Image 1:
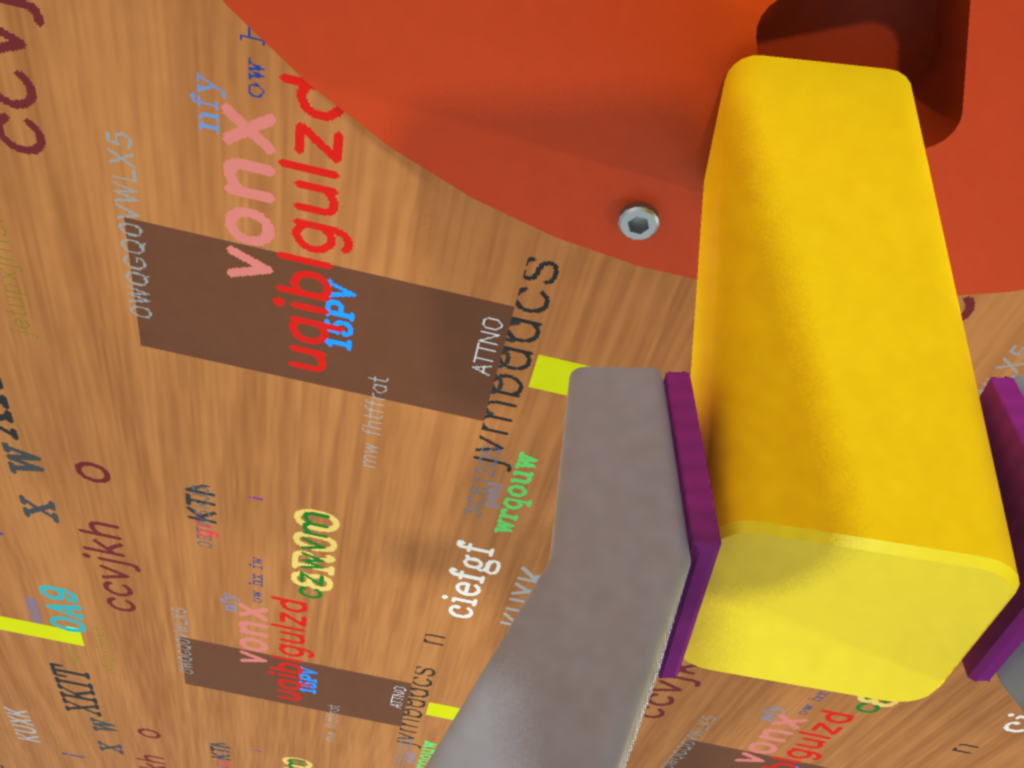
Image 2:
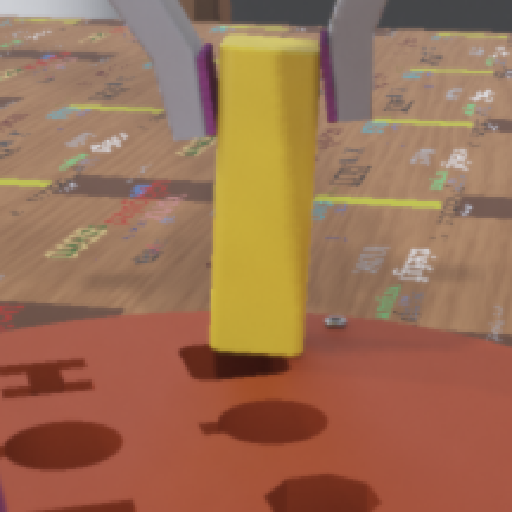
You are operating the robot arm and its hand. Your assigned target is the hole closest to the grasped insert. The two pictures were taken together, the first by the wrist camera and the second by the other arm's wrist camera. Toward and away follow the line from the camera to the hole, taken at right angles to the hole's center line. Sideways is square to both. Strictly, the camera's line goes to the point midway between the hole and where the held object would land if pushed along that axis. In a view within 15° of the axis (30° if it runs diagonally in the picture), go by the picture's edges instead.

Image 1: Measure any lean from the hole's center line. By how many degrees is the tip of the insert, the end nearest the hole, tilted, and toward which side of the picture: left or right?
4° to the right
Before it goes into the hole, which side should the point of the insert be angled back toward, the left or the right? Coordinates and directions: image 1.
It should be angled back toward the left.
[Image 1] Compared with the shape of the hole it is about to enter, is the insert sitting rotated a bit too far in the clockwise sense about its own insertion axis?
Yes
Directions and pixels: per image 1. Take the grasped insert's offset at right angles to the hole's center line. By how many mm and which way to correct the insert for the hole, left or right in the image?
7.9 mm right
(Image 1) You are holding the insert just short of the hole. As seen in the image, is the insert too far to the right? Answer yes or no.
No
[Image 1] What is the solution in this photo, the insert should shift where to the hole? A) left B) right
B
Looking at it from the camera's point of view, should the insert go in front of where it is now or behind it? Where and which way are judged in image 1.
front
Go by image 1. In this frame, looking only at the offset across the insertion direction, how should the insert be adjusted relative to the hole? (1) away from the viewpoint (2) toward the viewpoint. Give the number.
2
